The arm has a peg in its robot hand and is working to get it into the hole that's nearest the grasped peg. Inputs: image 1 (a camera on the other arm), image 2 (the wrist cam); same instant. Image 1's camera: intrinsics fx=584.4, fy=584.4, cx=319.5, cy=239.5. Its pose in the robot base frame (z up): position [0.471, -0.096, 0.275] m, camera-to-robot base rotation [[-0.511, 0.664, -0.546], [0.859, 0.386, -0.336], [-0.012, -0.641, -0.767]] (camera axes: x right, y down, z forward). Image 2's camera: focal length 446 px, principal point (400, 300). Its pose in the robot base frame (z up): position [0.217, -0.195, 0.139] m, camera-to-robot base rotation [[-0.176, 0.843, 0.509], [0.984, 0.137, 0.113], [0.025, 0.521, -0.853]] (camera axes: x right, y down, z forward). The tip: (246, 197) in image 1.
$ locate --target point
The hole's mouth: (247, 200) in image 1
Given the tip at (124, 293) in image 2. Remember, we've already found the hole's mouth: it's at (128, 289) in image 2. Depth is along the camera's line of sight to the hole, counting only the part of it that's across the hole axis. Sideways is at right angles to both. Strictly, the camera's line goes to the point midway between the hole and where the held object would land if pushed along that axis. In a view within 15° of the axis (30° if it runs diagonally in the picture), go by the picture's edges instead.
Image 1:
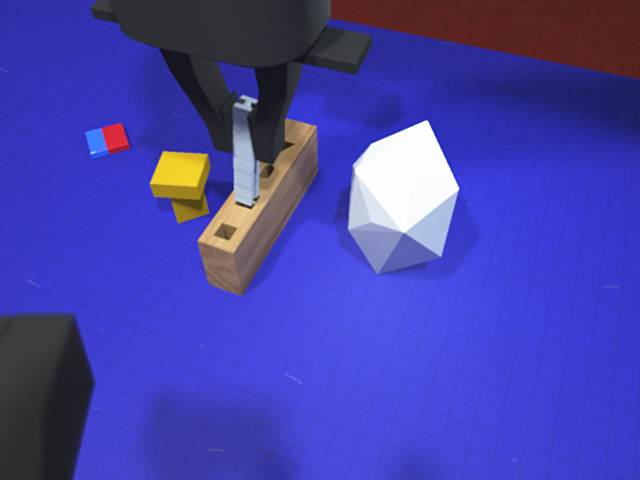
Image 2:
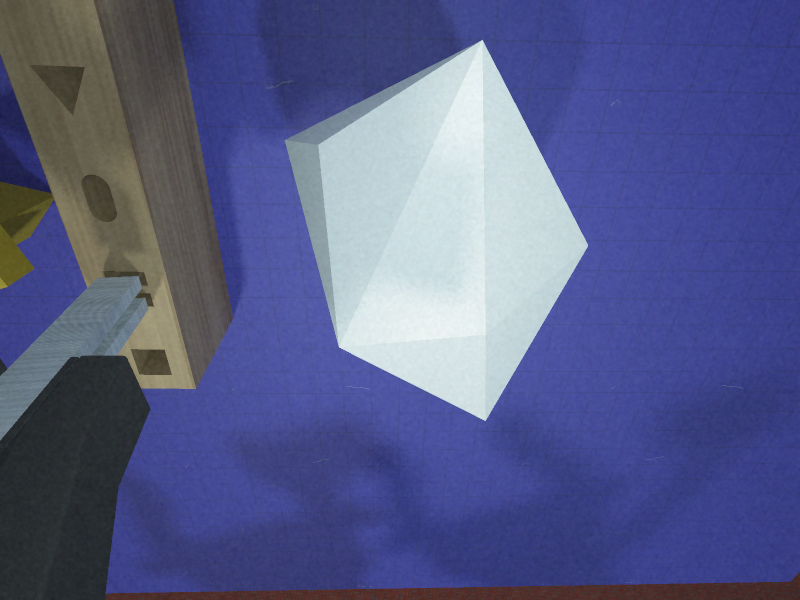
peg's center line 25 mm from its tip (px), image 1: (246, 166)
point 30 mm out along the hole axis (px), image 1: (241, 161)
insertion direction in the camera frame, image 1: [0.01, 0.64, 0.77]
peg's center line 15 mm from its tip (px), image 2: (100, 322)
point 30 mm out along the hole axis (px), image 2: (62, 356)
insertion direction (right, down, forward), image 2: [-0.03, -0.52, 0.85]
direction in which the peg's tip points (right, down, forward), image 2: [-0.14, -0.50, 0.86]
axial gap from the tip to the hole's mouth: 2.0 mm
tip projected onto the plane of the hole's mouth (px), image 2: (127, 289)
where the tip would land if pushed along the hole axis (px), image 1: (247, 200)
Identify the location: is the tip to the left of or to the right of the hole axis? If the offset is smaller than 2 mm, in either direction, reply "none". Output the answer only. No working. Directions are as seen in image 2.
none
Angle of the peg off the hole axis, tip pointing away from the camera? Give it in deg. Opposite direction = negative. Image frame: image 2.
6
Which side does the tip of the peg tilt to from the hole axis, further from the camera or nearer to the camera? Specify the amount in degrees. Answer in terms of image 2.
6° further
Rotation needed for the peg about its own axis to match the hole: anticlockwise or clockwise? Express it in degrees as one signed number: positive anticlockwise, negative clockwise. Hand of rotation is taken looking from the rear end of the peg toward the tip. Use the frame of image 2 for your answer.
-1
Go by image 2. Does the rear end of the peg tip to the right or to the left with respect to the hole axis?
right
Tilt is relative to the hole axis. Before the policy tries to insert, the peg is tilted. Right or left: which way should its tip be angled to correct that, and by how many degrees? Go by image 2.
Right, 3 degrees
